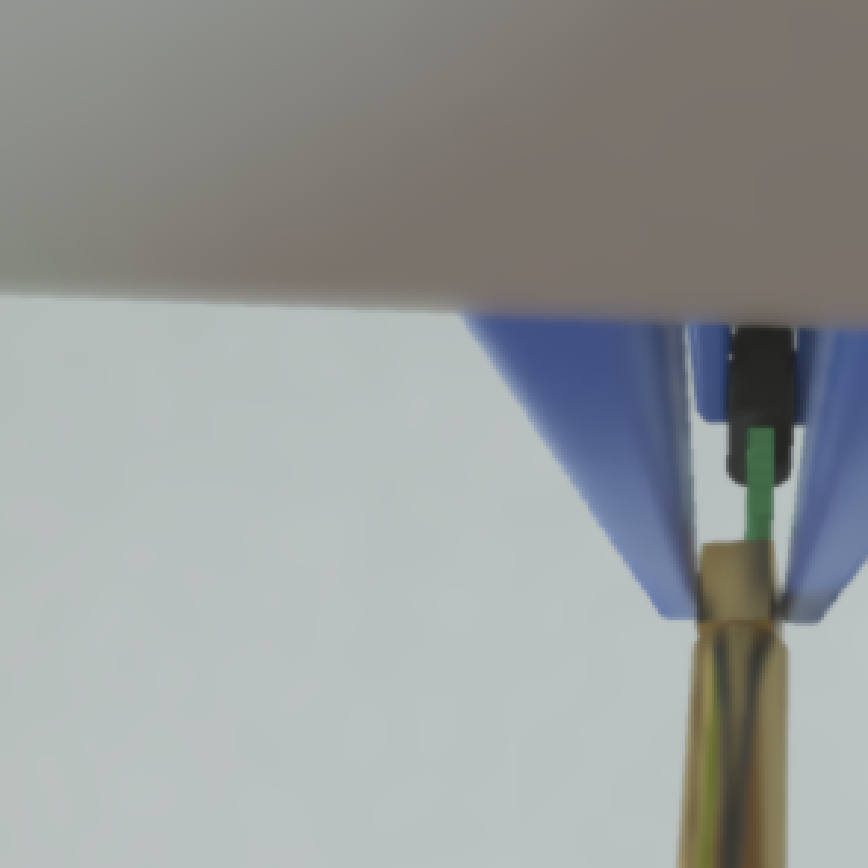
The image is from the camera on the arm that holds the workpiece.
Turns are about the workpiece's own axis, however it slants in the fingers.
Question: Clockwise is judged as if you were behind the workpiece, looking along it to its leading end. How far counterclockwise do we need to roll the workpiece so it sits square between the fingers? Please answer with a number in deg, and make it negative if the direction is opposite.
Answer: -9
